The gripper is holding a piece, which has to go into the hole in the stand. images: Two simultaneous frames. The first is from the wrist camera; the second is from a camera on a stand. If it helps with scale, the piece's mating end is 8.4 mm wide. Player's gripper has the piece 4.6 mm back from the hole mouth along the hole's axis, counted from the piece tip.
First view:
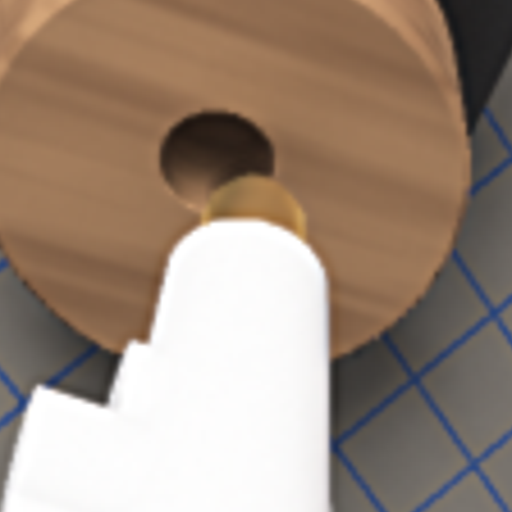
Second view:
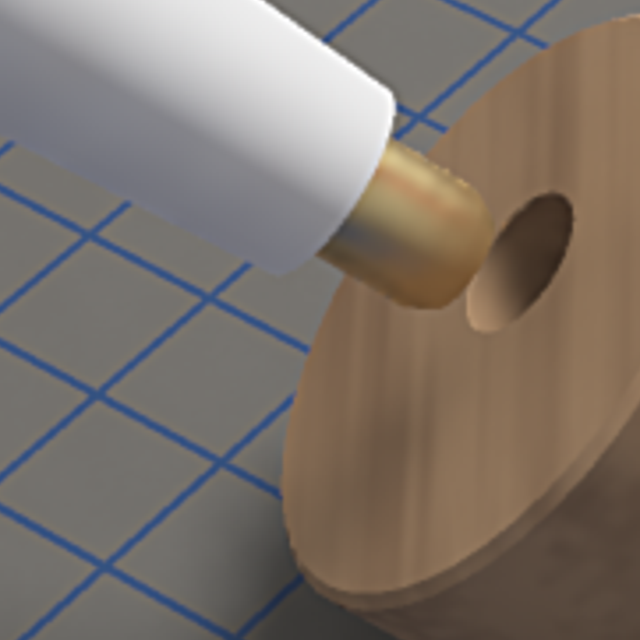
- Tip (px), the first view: (256, 209)
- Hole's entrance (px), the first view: (217, 164)
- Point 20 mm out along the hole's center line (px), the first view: (221, 319)
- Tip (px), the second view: (461, 262)
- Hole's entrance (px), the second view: (519, 261)
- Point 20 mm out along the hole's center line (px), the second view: (260, 96)
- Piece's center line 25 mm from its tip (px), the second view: (106, 45)
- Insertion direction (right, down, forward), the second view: [0.67, 0.46, 0.59]
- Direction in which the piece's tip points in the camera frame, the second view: [0.73, 0.47, 0.49]
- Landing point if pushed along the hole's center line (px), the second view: (519, 298)
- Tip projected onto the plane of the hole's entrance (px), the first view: (254, 175)
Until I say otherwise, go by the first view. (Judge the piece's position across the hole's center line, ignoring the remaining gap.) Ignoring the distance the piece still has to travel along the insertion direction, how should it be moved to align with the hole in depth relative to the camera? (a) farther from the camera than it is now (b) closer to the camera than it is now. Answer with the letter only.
b
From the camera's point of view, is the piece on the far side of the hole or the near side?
The far side
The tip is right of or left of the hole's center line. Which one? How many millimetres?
Right, 3.1 mm
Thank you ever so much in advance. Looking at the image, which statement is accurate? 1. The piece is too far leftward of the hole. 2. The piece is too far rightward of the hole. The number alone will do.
2
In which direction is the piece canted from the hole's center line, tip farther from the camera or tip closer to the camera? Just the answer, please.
Closer
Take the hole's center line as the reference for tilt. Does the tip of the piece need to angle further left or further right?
Further left
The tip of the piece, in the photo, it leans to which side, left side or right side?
right
